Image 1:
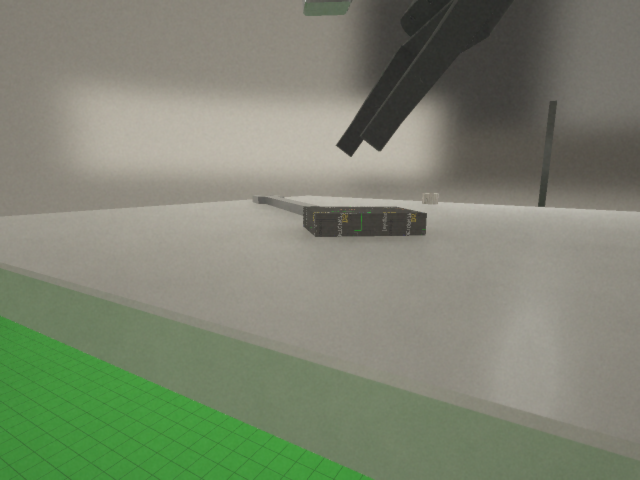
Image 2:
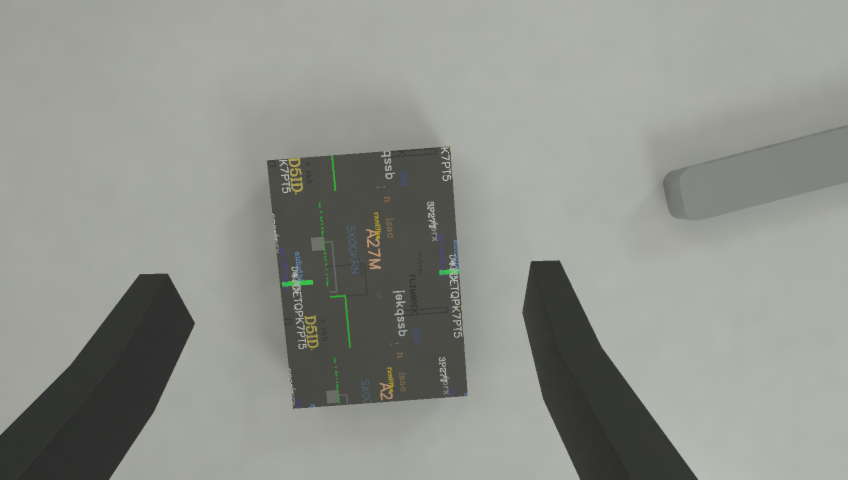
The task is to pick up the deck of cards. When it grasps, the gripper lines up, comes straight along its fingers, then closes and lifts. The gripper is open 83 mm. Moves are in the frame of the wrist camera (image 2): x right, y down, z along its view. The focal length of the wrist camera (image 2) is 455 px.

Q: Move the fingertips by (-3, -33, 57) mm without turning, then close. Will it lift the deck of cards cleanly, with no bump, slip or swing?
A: Yes.

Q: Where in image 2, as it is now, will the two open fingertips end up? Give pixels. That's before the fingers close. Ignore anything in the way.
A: (255, 188) and (482, 180)

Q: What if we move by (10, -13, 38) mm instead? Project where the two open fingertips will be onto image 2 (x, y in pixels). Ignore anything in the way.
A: (275, 244) and (531, 235)

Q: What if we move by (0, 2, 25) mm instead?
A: (226, 296) and (507, 286)

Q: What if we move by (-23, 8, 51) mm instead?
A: (195, 303) and (429, 296)

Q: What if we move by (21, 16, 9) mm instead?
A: (280, 355) and (598, 345)
